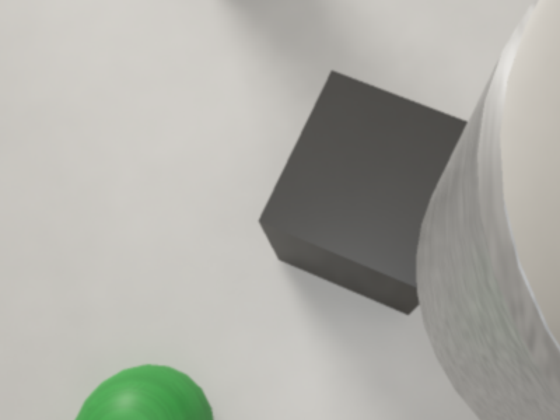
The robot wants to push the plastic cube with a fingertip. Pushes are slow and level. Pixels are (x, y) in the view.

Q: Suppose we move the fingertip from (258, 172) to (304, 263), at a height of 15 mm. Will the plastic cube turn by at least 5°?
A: Yes.
